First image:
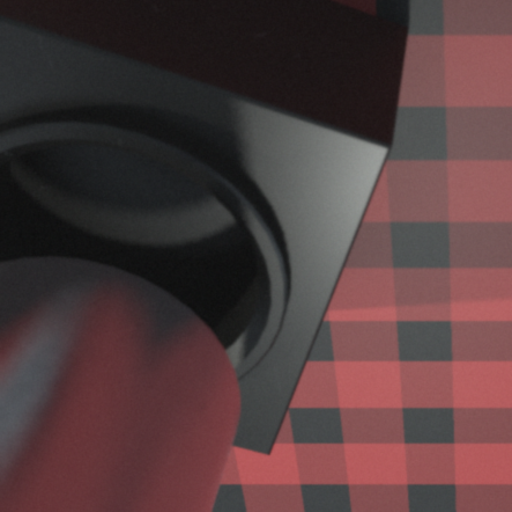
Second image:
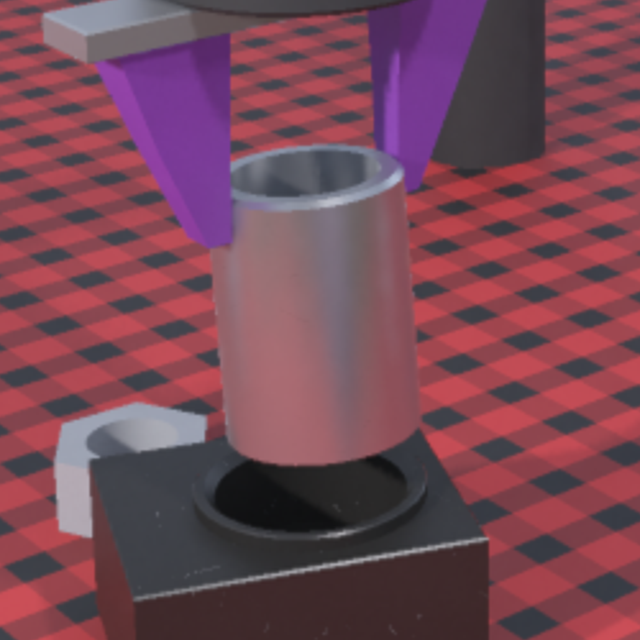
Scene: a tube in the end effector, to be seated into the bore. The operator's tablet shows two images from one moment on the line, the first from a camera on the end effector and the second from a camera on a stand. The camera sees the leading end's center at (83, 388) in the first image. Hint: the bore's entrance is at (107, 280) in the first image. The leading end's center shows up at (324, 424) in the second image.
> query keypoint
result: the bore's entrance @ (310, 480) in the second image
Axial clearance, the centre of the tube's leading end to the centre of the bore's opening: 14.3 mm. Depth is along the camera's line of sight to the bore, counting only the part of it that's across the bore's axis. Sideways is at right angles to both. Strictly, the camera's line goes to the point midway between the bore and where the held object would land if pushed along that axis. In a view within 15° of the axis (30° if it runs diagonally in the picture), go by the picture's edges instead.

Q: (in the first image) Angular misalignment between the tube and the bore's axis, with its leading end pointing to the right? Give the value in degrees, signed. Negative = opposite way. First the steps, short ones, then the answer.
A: Leading end at (83, 388)
10 mm back along its center line: (52, 446)
If it were straight, that would be at (55, 451)
The difference has a component of 4.1 px to the left
At about 9.27 px/mm, that's 4.1 / 9.27 = 0.4 mm
Its back end leans asin(0.4 / 10) = 2° that way, so its leading end points to the right
Answer: 2
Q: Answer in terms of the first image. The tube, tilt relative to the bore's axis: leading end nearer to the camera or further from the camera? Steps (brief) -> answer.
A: Leading end at (83, 388)
10 mm back along its center line: (52, 446)
If it were straight, that would be at (55, 451)
The difference has a component of 3.4 px nearer to the camera
At about 5.88 px/mm, that's 3.4 / 5.88 = 0.6 mm
Its back end leans asin(0.6 / 10) = 3° that way, so its leading end points further from the camera
Answer: Further
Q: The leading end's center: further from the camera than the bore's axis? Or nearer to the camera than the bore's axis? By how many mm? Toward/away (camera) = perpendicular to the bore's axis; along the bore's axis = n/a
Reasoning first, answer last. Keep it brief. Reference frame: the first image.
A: The first image: leading end at (83, 388), bore at (107, 280)
The second image: leading end at (324, 424), bore at (310, 480)
Let g be the gap along the axis, d the offset away from the first image's camera, and s the offset to the right in the first image
s ≈ 2.7 mm
In the first image it looks 13.0 mm out along the axis: 0.68 g + 0.74 d - 0.01 s = 13.0
In the second image it looks 10.6 mm out along the axis: 0.89 g - 0.46 d + 0.03 s = 10.6
Solving: g = 14.2 mm, d = 4.6 mm
Answer: 4.6 mm further
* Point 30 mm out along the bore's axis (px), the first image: (23, 457)
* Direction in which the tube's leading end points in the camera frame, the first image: [0.01, -0.52, 0.85]
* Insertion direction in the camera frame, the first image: [0.00, -0.58, 0.81]
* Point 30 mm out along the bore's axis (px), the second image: (306, 341)
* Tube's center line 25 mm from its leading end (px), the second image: (314, 304)
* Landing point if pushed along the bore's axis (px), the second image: (326, 489)
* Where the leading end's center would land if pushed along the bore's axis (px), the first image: (116, 311)
